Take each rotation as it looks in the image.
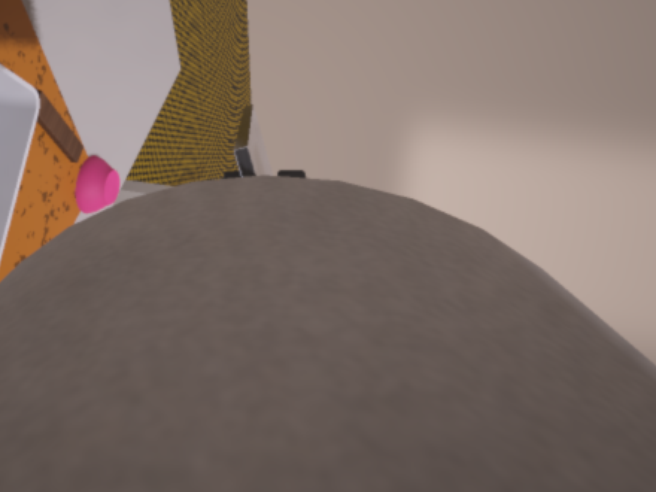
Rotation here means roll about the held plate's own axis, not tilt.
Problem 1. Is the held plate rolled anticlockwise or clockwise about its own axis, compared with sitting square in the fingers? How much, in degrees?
anticlockwise, 14°
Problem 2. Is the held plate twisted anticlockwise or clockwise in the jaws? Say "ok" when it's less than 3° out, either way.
anticlockwise
